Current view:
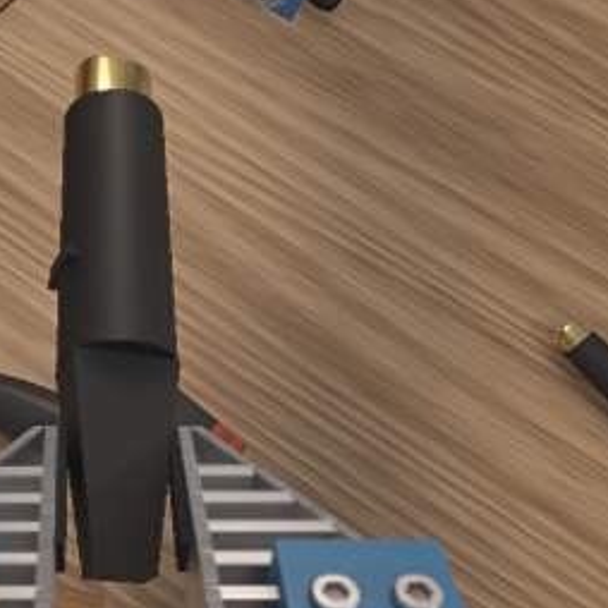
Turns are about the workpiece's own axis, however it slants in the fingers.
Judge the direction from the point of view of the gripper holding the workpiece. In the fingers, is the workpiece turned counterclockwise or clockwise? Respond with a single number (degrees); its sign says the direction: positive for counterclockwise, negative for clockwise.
-18
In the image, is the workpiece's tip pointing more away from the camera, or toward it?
away
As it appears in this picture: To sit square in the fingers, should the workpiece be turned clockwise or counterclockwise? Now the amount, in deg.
counterclockwise, 18 deg
